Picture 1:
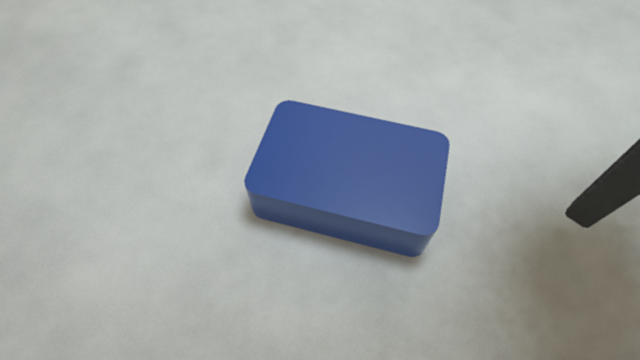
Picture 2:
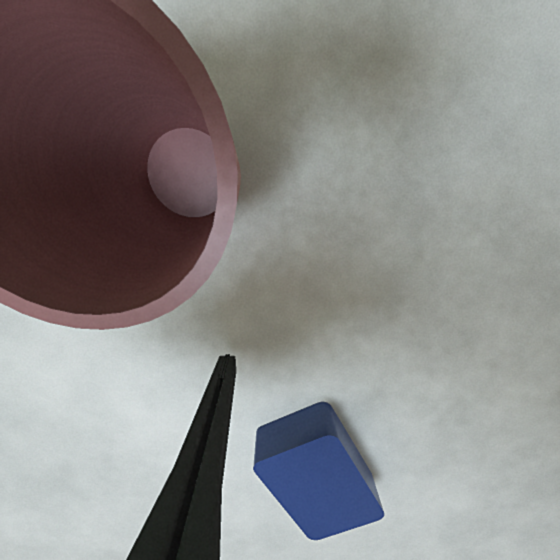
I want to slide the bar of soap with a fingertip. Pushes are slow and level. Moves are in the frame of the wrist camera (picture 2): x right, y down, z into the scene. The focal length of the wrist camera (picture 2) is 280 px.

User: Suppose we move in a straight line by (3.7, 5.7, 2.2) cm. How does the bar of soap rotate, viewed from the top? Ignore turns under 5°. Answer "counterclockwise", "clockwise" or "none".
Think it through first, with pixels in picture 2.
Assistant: The push goes from (228, 362) to (297, 447).
In picture 2, it goes mostly down.
The center of mass is at (319, 472).
The push's line passes through the center of mass.
Pushing down, through the center of mass, slides it with almost no turn.
Answer: none

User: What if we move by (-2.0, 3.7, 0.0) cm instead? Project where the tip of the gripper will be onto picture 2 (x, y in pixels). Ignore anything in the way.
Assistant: (189, 435)

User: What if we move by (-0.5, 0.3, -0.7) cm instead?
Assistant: (215, 372)

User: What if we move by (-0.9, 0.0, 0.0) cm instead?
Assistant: (211, 362)
